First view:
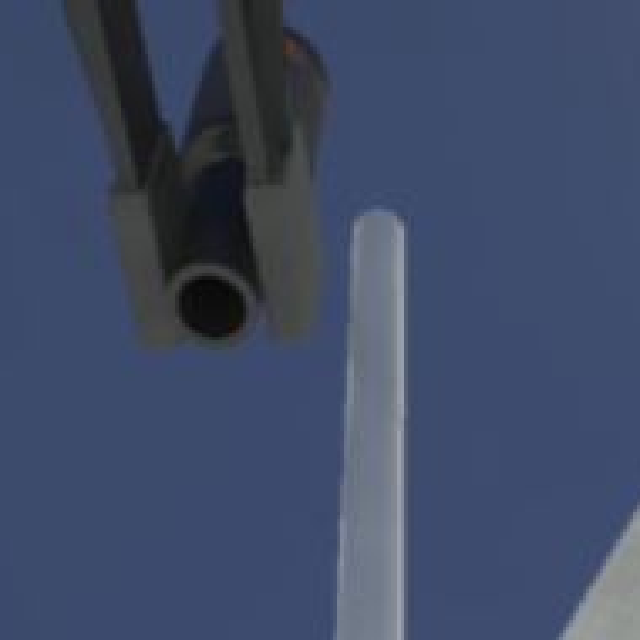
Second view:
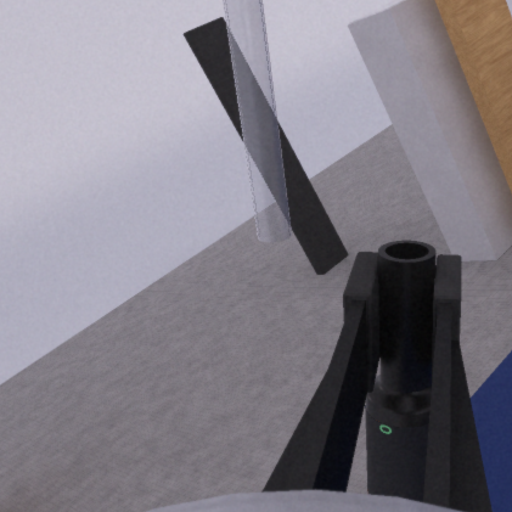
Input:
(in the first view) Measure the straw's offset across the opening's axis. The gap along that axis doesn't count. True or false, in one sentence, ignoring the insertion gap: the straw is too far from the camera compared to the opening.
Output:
False, it is not too far from the camera.

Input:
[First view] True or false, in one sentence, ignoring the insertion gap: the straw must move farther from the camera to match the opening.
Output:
True, it must move farther from the camera.

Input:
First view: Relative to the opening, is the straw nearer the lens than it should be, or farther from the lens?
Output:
Nearer

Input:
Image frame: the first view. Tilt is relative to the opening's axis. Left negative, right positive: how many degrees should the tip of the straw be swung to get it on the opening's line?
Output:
2.8°

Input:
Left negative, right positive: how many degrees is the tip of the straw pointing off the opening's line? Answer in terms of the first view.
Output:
-2.8°

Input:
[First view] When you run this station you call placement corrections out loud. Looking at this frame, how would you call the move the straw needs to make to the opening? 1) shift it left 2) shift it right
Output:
1

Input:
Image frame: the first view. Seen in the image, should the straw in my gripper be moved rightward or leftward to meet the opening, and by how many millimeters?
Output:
Leftward, 18 mm
